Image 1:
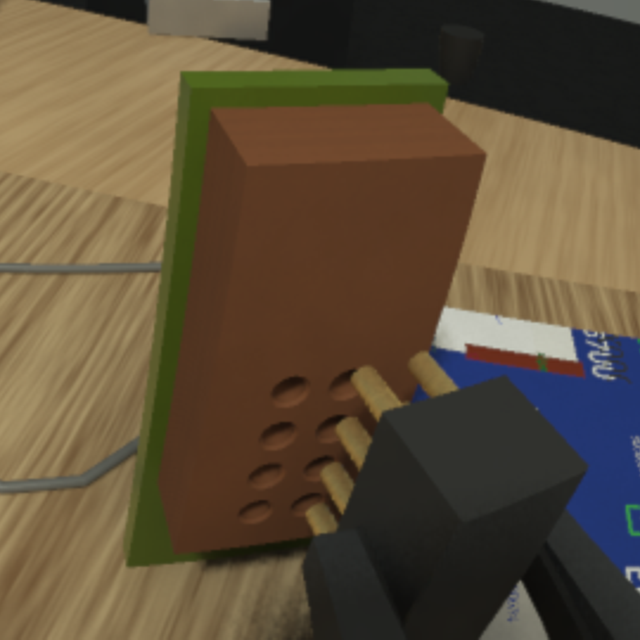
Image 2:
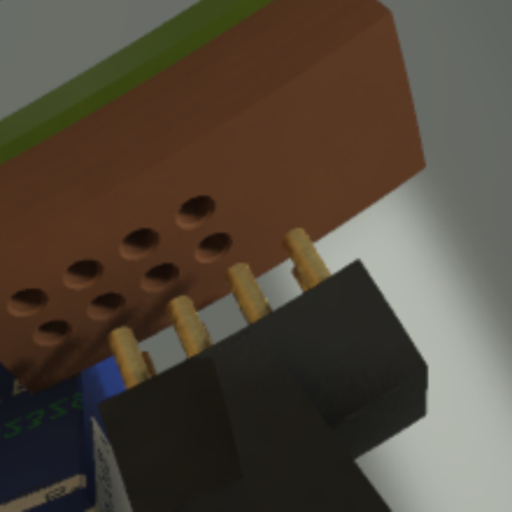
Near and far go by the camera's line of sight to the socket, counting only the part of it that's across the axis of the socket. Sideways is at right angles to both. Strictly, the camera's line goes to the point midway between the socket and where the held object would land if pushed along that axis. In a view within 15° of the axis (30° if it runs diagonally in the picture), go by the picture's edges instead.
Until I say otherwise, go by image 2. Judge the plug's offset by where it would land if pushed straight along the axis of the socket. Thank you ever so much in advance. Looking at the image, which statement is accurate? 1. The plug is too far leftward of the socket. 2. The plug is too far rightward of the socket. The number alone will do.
2
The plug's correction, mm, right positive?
-9.2 mm
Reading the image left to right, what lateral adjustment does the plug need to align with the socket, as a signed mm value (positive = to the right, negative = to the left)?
-9.2 mm
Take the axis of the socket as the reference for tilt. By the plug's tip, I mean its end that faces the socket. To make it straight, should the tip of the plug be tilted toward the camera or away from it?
The tip should be tilted 7° away from the camera.
